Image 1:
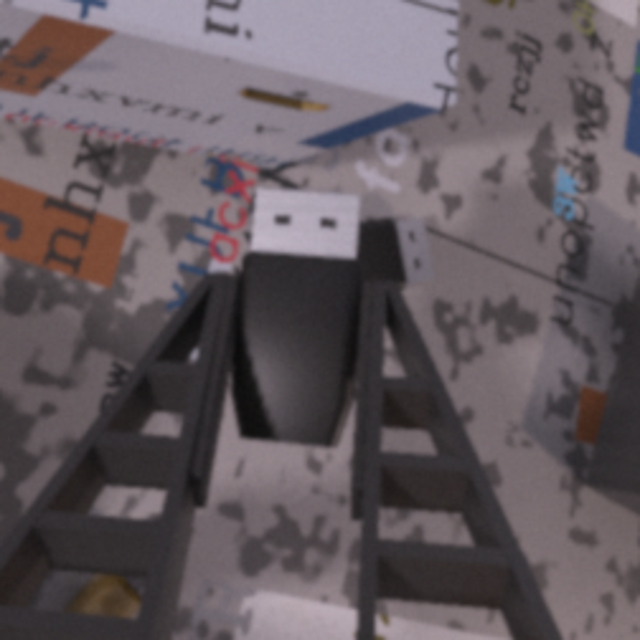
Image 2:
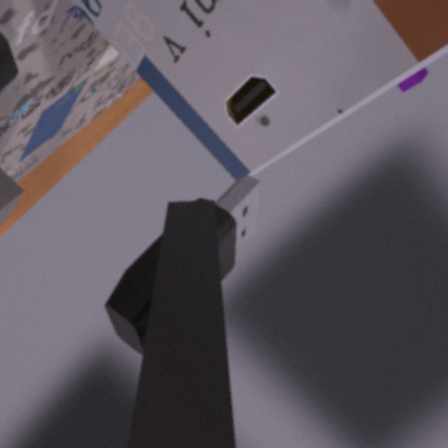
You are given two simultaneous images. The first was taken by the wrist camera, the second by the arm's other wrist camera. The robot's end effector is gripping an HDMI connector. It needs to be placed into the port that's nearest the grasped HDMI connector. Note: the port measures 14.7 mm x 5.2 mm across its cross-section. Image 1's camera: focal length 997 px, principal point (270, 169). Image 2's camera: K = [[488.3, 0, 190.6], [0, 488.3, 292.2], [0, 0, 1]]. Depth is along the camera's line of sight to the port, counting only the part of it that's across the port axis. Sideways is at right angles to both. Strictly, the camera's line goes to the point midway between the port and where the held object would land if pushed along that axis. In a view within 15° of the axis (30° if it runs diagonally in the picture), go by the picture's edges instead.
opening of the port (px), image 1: (282, 100)
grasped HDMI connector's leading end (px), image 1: (309, 193)
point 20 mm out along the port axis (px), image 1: (274, 229)
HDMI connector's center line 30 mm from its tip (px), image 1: (291, 415)
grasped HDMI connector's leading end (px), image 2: (248, 201)
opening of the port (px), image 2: (247, 99)
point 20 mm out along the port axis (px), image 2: (184, 164)
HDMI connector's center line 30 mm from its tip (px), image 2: (138, 317)
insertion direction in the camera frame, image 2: [0.60, -0.72, 0.35]
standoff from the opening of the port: 16.7 mm
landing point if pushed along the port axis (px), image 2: (295, 145)
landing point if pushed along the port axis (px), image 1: (315, 77)
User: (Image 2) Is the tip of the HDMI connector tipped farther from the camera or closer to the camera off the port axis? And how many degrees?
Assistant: farther, 0.2 degrees
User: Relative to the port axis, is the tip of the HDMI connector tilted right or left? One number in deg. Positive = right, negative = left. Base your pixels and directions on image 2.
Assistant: 2.7
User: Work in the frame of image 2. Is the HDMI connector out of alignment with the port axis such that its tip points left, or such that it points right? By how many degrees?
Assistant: right, 2.7 degrees
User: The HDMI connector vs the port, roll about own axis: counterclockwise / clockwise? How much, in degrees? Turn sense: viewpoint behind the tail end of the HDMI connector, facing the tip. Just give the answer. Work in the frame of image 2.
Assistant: counterclockwise, 34.8 degrees
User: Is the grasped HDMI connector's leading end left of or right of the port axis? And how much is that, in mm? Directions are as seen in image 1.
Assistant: right, 4.7 mm
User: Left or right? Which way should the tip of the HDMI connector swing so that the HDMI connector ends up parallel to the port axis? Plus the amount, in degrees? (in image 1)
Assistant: left, 1.2 degrees
